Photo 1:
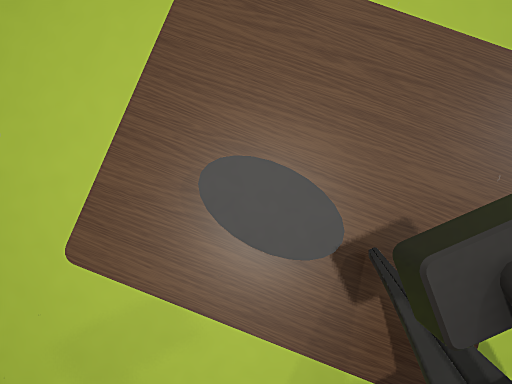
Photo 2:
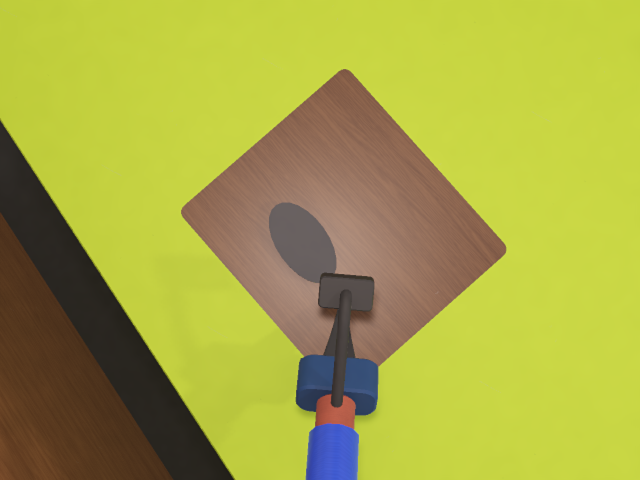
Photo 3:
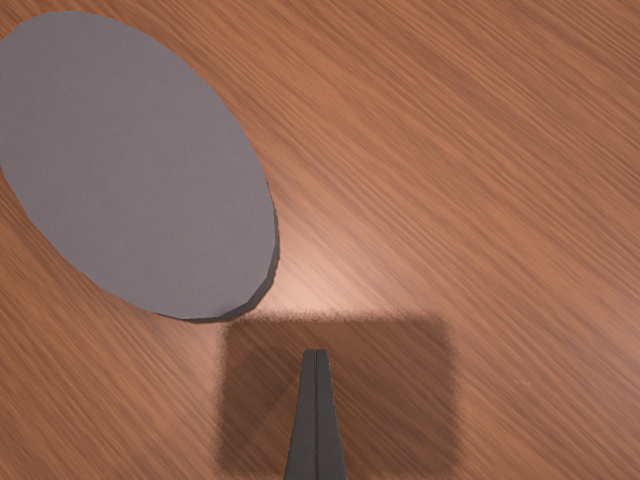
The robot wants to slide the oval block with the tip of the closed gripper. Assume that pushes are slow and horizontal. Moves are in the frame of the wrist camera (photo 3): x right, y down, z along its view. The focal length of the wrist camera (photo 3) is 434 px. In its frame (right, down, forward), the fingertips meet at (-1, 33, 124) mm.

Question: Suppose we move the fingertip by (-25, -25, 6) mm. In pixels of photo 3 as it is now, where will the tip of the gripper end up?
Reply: (232, 266)

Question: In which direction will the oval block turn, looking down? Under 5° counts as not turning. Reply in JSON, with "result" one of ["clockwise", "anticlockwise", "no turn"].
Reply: {"result": "no turn"}

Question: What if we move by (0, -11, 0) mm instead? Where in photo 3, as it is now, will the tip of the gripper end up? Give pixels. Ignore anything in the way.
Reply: (315, 317)

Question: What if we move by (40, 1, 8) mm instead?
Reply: (447, 352)
